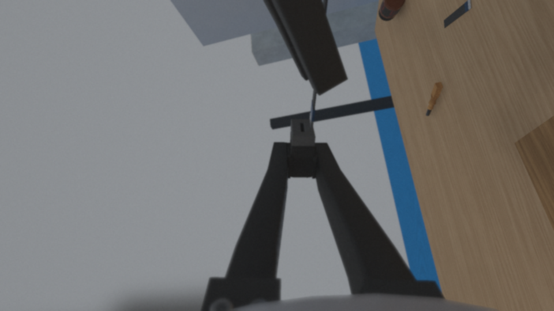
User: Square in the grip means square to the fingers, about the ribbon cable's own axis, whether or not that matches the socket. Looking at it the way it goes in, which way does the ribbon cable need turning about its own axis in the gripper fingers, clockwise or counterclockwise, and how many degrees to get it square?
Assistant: 14° counterclockwise
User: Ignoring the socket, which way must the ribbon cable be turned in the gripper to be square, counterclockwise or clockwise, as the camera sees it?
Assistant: It must be turned counterclockwise in the gripper.
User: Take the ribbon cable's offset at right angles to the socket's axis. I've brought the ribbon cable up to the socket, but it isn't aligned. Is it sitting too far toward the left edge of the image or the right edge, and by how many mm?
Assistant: The right edge, 3.9 mm
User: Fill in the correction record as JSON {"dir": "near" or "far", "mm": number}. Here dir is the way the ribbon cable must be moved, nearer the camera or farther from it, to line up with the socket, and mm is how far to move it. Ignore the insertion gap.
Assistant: {"dir": "near", "mm": 1.9}
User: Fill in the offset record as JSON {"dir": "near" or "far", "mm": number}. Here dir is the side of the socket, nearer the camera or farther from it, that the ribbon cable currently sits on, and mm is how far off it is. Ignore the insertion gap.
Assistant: {"dir": "far", "mm": 1.9}
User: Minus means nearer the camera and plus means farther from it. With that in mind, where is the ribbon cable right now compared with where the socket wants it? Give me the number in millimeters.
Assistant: +1.9 mm
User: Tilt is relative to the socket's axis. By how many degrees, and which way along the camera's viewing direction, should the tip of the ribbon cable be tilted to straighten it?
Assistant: 8° toward the camera
